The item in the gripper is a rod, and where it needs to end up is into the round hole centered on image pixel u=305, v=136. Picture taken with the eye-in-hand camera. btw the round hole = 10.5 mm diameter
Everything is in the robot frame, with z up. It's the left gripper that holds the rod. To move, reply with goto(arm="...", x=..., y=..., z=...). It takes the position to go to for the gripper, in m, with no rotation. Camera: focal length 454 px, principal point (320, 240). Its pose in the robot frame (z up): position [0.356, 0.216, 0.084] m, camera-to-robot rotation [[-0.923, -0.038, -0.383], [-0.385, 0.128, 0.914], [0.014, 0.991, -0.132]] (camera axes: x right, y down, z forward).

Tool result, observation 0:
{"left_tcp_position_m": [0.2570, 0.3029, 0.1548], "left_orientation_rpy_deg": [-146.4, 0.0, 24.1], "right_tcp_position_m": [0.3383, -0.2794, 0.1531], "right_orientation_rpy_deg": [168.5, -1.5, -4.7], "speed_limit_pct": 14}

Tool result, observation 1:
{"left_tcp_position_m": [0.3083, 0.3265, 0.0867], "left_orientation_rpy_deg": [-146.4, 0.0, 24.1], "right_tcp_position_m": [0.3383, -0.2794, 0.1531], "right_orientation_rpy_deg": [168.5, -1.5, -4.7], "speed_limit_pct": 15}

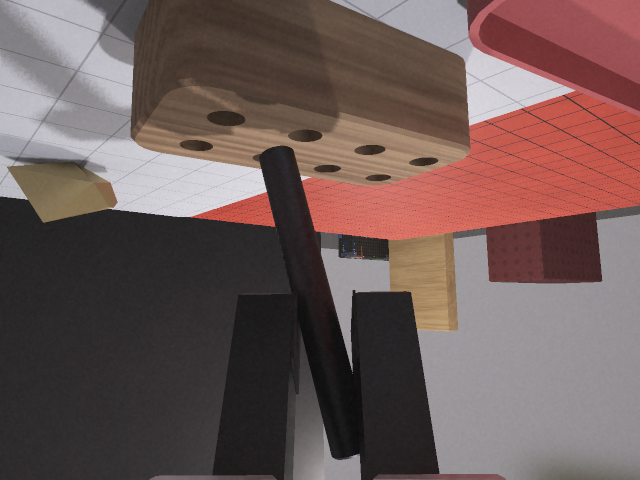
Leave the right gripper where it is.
goto(arm="right", x=0.3383, y=-0.2794, z=0.1531)
